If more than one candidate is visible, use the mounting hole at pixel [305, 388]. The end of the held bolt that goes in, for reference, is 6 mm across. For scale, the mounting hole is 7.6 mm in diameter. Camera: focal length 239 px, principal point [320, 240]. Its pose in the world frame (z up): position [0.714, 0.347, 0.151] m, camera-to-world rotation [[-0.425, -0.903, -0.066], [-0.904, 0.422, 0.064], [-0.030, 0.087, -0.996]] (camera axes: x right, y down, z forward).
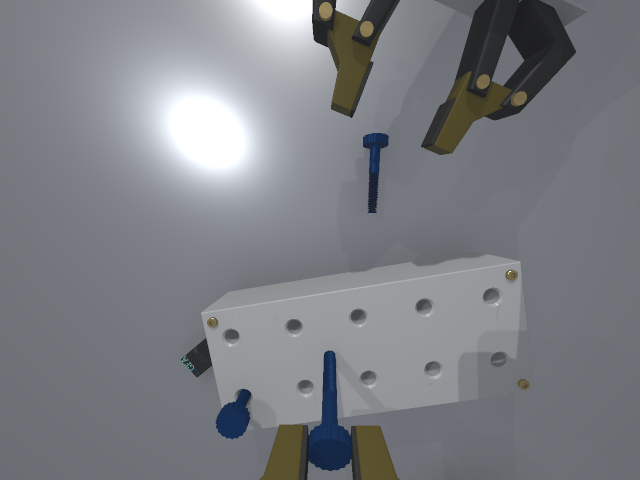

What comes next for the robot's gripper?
Swing the held bolt's tail end 10.4 deg to the near side, pivoting on its tip. Shift the held bolt 10.9 mm left and 20.5 mm to the far side. Then slide it straight in.
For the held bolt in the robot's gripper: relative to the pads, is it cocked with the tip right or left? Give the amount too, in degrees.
0.7 deg right
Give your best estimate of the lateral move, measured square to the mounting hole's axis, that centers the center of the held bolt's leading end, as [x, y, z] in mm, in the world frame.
[-12.7, 19.4, 0.0]
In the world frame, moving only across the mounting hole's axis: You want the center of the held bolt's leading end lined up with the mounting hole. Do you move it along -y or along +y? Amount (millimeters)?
19.4 mm +y
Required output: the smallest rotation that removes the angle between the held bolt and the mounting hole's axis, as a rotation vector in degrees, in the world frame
[5, 9, 0]
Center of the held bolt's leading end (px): [329, 355]
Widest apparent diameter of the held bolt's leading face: 12 px
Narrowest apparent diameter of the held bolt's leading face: 10 px
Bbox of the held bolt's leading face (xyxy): [323, 350, 335, 360]
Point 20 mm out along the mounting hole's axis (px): [301, 421]
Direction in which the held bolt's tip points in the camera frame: [0.04, -0.26, 0.96]
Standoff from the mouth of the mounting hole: 2.7 mm
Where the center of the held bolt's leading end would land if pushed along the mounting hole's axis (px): [329, 352]
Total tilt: 10.4 deg
